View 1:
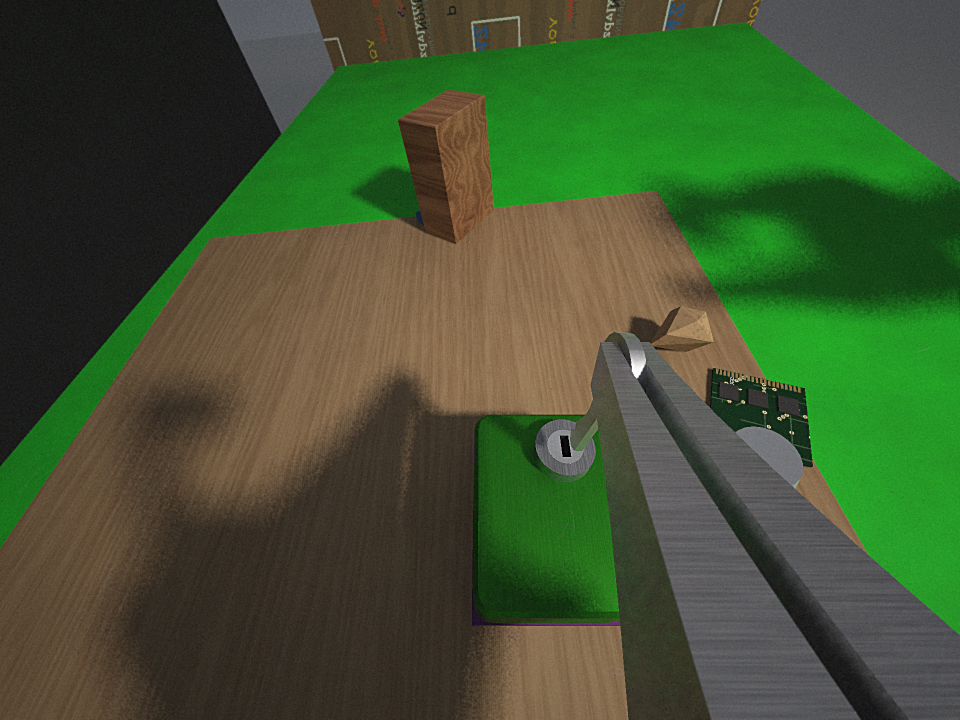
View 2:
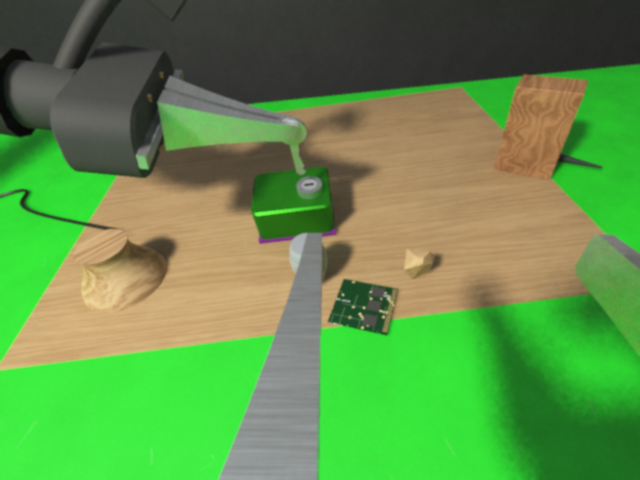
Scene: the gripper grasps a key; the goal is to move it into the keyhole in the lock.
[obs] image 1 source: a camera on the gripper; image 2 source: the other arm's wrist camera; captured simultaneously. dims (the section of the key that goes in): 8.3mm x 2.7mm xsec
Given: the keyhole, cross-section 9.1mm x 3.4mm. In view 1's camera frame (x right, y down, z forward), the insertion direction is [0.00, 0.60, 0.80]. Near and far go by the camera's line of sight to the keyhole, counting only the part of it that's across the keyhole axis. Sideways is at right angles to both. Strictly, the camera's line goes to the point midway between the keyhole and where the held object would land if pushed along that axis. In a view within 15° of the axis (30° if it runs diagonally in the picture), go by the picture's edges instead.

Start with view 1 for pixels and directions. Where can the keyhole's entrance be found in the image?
[565, 446]
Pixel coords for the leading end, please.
[574, 442]
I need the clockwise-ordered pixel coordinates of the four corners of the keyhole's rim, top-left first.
[559, 435], [568, 435], [571, 457], [562, 457]
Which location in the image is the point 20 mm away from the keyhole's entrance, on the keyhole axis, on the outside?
[575, 422]
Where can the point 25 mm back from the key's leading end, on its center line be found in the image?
[595, 410]
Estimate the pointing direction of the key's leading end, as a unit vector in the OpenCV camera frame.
[-0.07, 0.57, 0.82]
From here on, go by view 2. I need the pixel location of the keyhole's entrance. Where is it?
[309, 184]
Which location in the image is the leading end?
[301, 173]
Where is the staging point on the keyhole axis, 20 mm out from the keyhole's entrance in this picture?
[306, 167]
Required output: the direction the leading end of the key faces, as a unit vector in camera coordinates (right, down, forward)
[0.12, 0.58, 0.81]
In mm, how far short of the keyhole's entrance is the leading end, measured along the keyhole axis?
13 mm
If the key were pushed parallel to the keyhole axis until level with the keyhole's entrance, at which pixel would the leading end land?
[304, 185]
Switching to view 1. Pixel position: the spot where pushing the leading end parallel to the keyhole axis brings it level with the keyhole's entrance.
[567, 457]
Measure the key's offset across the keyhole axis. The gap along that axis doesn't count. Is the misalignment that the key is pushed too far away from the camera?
No
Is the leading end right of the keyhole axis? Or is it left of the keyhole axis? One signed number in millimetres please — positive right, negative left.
2
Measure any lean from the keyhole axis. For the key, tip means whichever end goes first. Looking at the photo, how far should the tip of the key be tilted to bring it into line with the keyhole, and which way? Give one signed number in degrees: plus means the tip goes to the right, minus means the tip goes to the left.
4°
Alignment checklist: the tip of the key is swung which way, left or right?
left
